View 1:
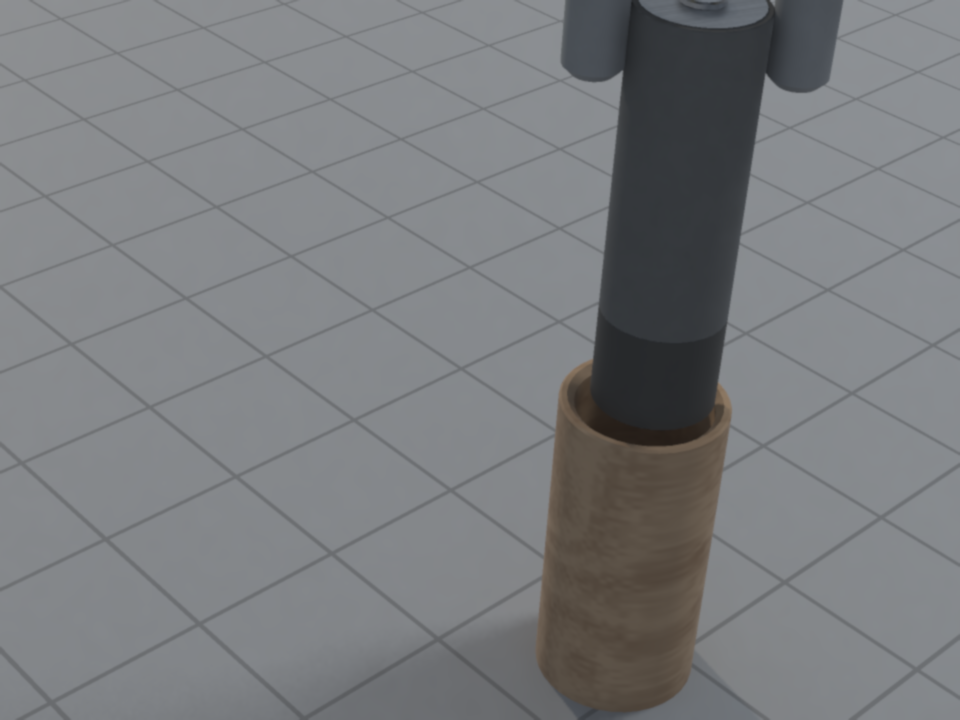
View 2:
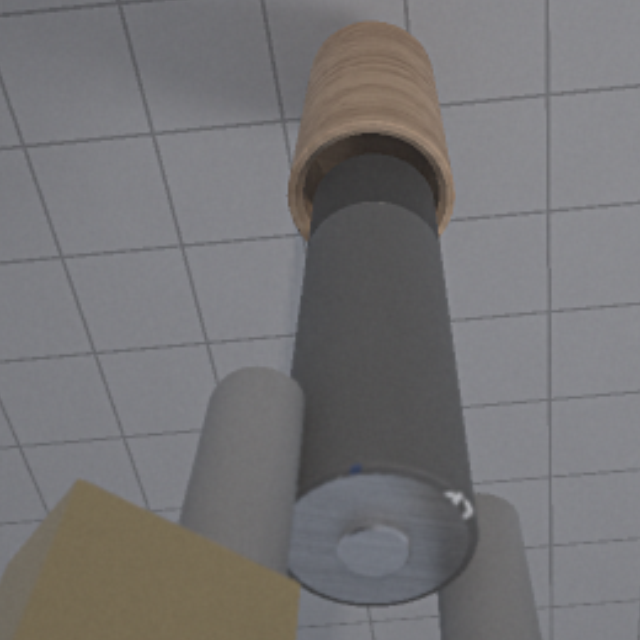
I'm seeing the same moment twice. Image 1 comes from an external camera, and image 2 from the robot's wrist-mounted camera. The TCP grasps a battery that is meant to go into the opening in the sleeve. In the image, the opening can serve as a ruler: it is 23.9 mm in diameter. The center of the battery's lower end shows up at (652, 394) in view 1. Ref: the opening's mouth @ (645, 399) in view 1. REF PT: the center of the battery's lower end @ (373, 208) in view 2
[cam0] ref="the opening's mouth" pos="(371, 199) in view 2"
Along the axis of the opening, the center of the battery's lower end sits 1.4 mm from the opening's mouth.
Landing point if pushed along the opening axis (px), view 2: (373, 204)
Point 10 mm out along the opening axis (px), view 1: (651, 349)
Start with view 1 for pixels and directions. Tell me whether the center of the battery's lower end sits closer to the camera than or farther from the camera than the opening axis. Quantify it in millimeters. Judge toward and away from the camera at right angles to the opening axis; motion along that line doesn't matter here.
0.4 mm closer
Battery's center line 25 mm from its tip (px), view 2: (374, 289)
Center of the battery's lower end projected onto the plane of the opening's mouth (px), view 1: (651, 401)
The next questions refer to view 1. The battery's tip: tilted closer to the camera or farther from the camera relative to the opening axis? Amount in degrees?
0°
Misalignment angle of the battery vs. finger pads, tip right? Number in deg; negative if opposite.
0
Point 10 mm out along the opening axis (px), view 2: (371, 227)
